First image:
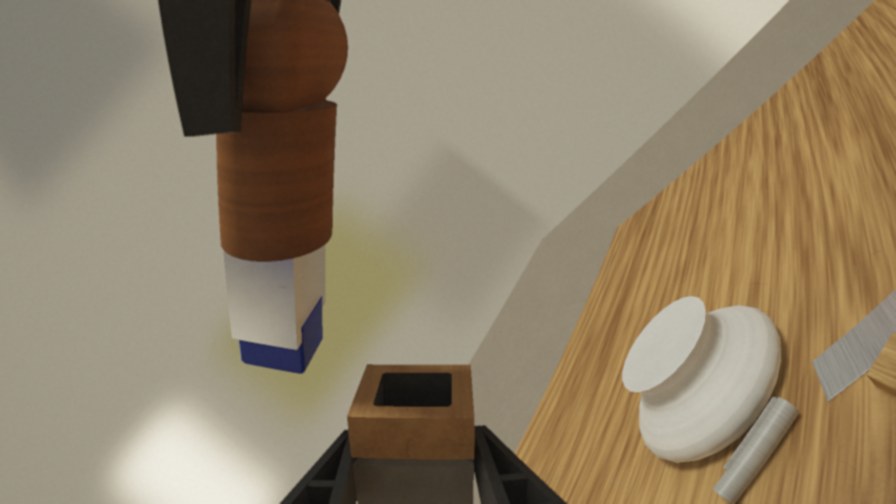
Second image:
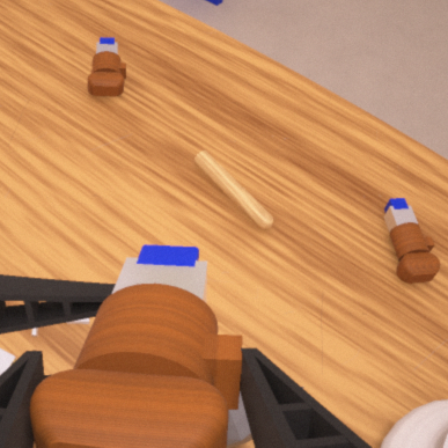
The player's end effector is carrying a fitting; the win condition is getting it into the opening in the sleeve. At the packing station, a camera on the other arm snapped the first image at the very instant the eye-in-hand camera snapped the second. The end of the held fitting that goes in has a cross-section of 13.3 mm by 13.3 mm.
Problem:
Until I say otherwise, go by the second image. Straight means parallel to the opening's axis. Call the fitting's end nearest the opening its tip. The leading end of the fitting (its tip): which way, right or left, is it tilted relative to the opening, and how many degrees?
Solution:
Right, 10°

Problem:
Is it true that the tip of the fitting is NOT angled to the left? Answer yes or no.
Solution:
yes

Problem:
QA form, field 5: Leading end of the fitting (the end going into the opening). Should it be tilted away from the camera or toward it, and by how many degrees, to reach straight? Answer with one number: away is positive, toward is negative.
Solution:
6°

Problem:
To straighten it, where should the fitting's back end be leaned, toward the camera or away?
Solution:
It should be leaned toward the camera.

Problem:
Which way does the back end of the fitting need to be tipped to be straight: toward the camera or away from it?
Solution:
The back end needs to be tipped toward the camera.

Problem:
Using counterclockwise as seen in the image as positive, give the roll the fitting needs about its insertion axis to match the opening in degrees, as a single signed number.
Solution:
3

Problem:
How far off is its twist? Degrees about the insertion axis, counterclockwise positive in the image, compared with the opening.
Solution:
-3

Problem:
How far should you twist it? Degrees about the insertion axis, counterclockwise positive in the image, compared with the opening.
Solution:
+3

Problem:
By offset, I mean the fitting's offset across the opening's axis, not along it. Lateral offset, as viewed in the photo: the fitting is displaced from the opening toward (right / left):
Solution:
Right

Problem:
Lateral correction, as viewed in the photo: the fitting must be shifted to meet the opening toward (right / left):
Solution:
Left

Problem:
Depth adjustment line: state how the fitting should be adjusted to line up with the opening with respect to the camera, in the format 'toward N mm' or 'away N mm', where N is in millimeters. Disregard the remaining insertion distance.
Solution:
away 26.6 mm

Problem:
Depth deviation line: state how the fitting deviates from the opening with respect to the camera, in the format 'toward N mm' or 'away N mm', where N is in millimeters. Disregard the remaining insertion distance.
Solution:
toward 26.6 mm

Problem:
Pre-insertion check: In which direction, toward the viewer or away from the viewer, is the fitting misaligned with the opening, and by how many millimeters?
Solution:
Toward the viewer, 26.6 mm
